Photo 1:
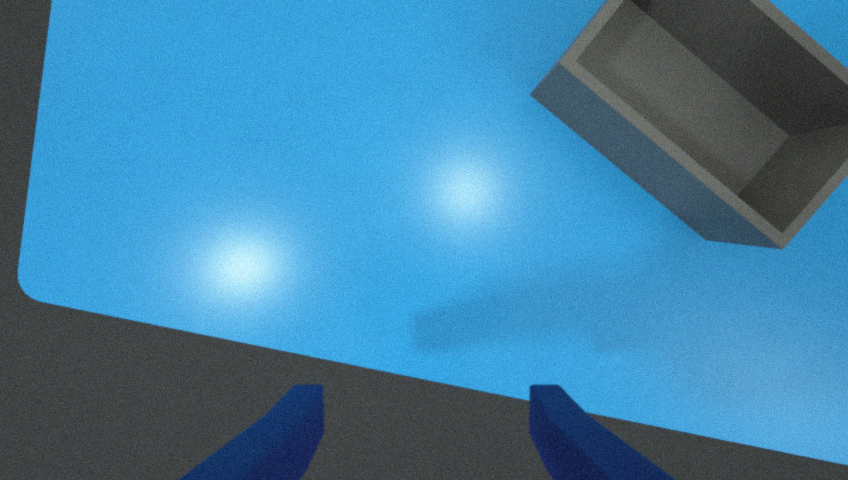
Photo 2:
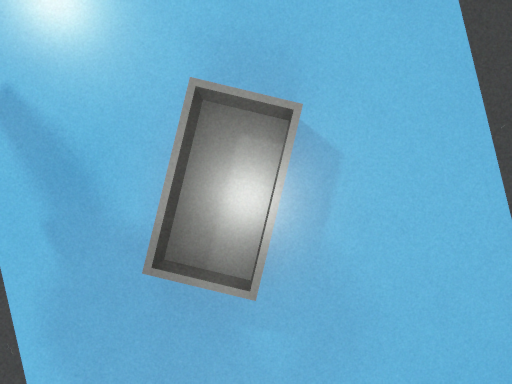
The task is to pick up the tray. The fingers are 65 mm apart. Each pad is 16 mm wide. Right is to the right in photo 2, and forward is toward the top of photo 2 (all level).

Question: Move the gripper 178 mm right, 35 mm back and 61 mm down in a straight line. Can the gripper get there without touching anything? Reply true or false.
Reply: false
